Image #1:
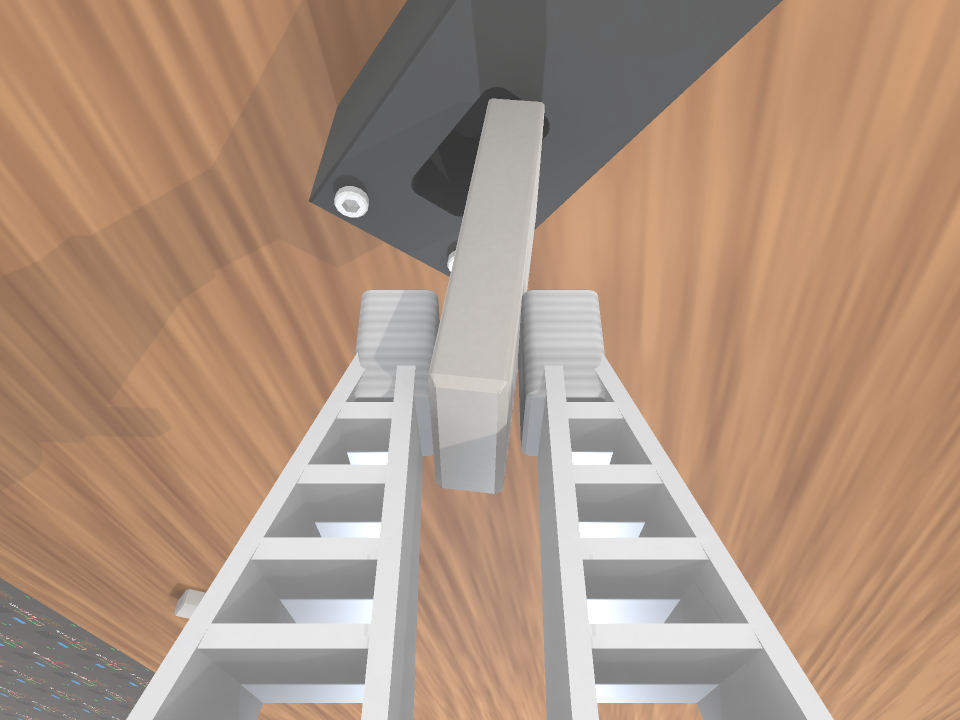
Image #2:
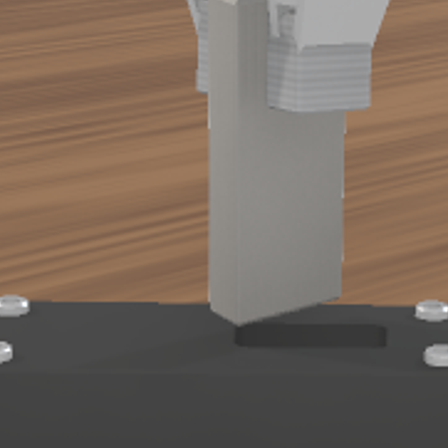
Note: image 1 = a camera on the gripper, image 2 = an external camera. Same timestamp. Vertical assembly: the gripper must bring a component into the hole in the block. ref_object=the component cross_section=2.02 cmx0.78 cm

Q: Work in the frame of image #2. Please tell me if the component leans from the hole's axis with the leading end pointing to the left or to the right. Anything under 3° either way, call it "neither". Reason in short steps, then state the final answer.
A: Leading end at (276, 306)
30 mm back along its center line: (277, 122)
If it were straight, that would be at (278, 118)
The difference has a component of 0.7 px to the left
At about 6.67 px/mm, that's 0.7 / 6.67 = 0.1 mm
Its tail end leans asin(0.1 / 30) = 0° that way
Final answer: neither
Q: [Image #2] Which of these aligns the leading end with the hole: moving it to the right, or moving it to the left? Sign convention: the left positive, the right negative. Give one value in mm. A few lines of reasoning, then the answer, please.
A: Leading end at (276, 306), hole at (311, 335)
Gap along the axis ≈ 3.6 mm
Pushed straight in, it lands at (276, 329)
Its miss has a component of 35.5 px to the left
Scale that way ≈ 6.44 px/mm
Offset = 35.5 / 6.44 = 5.5 mm
Final answer: -5.5
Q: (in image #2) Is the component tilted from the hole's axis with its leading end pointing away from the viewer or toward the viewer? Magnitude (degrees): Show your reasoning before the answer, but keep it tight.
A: If it were straight, the component would be seen about 72° from end-on
It's seen about 68° from end-on
Its tail end leans 72 - 68 = 4° toward the viewer, so its leading end points away from the viewer
Final answer: Away, 4°
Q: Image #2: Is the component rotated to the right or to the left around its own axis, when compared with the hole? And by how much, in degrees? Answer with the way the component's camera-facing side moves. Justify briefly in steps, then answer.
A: Across its leading end, its midline runs from (226, 320) to (324, 294)
Matched to the hole, that would run from (216, 306) to (336, 307)
So it's rolled about 36° to the right
Final answer: Right, 36°
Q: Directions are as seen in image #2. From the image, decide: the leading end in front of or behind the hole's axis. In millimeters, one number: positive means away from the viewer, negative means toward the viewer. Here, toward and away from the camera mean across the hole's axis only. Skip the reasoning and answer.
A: 3.0
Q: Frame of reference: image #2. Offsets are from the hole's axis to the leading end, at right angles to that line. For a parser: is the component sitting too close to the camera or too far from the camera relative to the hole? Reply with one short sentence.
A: It is too far from the camera.
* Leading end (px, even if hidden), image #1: (514, 159)
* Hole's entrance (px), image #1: (477, 157)
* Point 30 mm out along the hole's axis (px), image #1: (462, 302)
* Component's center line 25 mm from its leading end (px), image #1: (495, 274)
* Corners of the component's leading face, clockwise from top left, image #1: (494, 100), (539, 103), (531, 211), (491, 208)
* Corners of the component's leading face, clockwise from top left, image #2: (214, 313), (312, 288), (336, 300), (238, 326)
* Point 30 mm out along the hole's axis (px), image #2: (314, 147)
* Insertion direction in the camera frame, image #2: [-0.05, 0.95, 0.32]
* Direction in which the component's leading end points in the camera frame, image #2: [-0.05, 0.92, 0.39]
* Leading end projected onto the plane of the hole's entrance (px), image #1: (515, 144)
